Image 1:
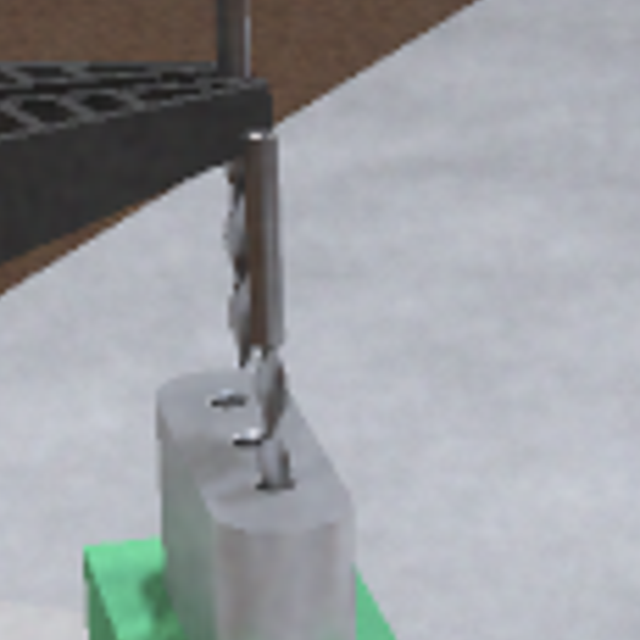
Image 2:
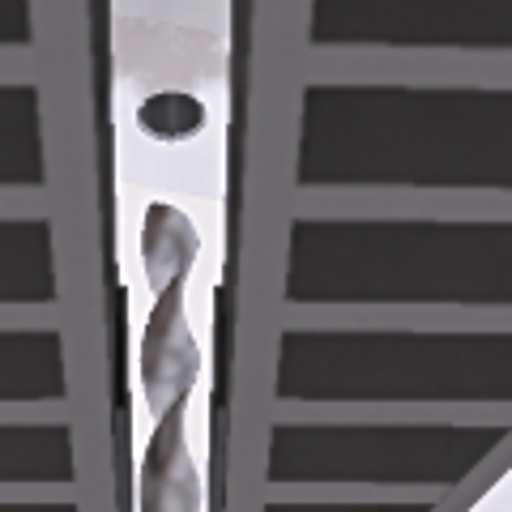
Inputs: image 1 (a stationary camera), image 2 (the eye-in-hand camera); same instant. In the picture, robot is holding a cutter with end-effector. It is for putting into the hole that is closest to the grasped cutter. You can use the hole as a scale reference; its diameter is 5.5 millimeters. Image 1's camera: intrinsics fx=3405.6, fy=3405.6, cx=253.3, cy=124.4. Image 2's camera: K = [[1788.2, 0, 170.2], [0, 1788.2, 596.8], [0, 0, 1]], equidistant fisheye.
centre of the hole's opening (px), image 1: (250, 440)
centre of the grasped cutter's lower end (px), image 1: (246, 364)
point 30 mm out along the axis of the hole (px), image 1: (242, 246)
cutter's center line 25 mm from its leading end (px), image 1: (239, 200)
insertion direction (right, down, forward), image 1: [0.04, 0.96, 0.28]
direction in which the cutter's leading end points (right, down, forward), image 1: [0.04, 0.96, 0.28]
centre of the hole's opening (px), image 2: (171, 117)
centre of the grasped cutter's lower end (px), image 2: (170, 216)
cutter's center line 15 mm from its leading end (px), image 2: (170, 358)
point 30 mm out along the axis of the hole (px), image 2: (171, 391)
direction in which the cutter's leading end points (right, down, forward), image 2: [0.00, -0.87, 0.49]
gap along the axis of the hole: 12.0 mm
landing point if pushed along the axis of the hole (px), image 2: (170, 115)
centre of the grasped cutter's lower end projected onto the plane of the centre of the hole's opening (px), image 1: (249, 440)
